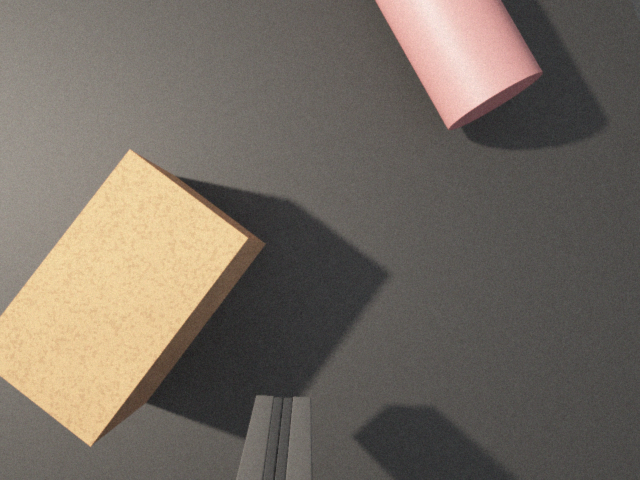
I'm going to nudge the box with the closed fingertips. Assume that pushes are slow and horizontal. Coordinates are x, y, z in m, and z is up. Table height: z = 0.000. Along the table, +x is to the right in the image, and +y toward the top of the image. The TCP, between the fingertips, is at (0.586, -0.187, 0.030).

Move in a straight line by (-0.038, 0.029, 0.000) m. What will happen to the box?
It slides along with almost no turn.

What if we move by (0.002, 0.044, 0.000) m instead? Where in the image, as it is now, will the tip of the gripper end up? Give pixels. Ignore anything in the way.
(290, 262)

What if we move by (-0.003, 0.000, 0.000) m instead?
(273, 416)

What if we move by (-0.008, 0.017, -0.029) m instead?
(269, 341)

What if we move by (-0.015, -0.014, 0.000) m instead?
(231, 464)

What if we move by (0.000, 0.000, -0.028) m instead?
(291, 390)
